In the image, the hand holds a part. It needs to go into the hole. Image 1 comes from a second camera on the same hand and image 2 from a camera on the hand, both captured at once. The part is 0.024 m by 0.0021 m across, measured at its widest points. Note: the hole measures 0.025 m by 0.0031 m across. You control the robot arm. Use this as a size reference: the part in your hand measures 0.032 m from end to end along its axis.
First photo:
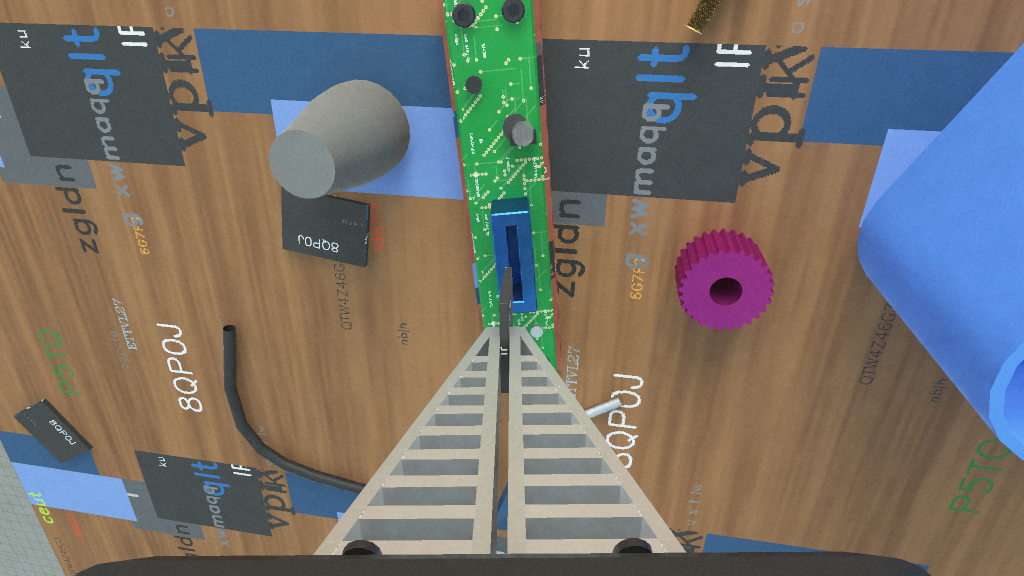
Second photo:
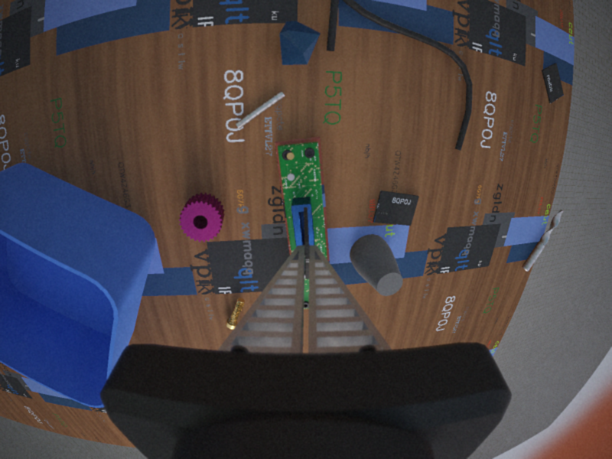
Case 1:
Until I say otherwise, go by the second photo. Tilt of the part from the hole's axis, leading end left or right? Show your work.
Leading end at (305, 225)
30 mm back along its center line: (307, 259)
If it were straight, that would be at (305, 251)
The difference has a component of 2.5 px right
At about 2.04 px/mm, that's 2.5 / 2.04 = 1.2 mm
Its tail end leans asin(1.2 / 30) = 2° that way, so its leading end points left
Answer: left

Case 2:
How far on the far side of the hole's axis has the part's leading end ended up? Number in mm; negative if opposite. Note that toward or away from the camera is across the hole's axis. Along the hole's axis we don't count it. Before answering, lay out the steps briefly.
The second photo: leading end at (305, 225), hole at (303, 230)
The first photo: leading end at (509, 306), hole at (514, 265)
Let g be the gap along the axis, d the offset away from the second photo's camera, and s the offset to the right in the second photo
s ≈ 1.4 mm
In the second photo it looks -3.1 mm out along the axis: 0.44 g + 0.9 d - 0.01 s = -3.1
In the first photo it looks 12.0 mm out along the axis: 0.41 g - 0.91 d - 0.05 s = 12.0
Solving: g = 10.5 mm, d = -8.5 mm
Answer: -8.5

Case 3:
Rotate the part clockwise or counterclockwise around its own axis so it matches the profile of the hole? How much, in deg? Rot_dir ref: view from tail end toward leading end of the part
counterclockwise, 4°

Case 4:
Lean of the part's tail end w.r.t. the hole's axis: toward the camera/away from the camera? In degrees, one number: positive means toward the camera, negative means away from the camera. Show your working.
Leading end at (305, 225)
30 mm back along its center line: (307, 259)
If it were straight, that would be at (305, 251)
The difference has a component of 7.6 px away from the camera
At about 1.75 px/mm, that's 7.6 / 1.75 = 4.3 mm
Its tail end leans asin(4.3 / 30) = 8° that way, so its leading end points toward the camera
Answer: -8
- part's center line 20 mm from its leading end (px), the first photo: (506, 331)
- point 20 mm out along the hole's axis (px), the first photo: (515, 294)
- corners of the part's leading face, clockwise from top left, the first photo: (504, 266), (512, 266), (513, 343), (506, 343)
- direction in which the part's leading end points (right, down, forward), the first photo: [0.04, -0.31, 0.95]
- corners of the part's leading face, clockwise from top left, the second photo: (303, 207), (307, 207), (308, 241), (304, 242)
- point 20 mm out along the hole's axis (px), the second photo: (302, 246)
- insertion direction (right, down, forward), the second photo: [0.01, -0.44, 0.90]
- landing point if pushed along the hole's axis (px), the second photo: (306, 217)
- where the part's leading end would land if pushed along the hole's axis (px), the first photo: (509, 290)

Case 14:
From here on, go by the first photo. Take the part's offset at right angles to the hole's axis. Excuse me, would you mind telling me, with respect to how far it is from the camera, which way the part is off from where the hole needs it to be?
Too far from the camera

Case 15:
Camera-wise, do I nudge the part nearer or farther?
nearer
